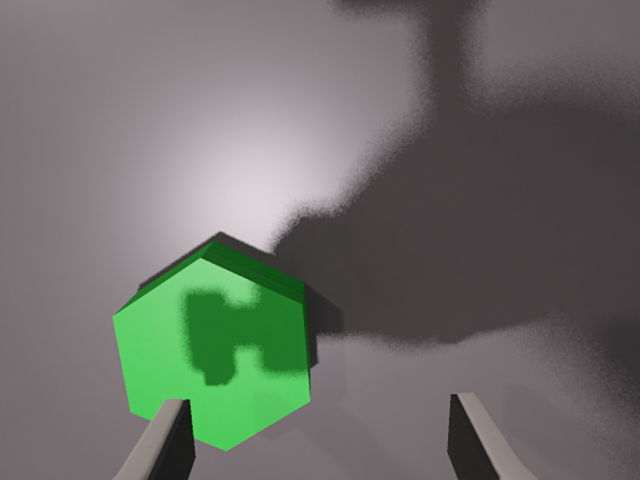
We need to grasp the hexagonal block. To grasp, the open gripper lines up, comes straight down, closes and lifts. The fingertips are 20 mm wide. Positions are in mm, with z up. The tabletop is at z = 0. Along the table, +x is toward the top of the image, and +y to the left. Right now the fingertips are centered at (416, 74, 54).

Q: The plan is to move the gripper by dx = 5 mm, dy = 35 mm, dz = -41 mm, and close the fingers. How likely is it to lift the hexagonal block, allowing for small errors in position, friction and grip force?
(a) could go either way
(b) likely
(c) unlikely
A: a
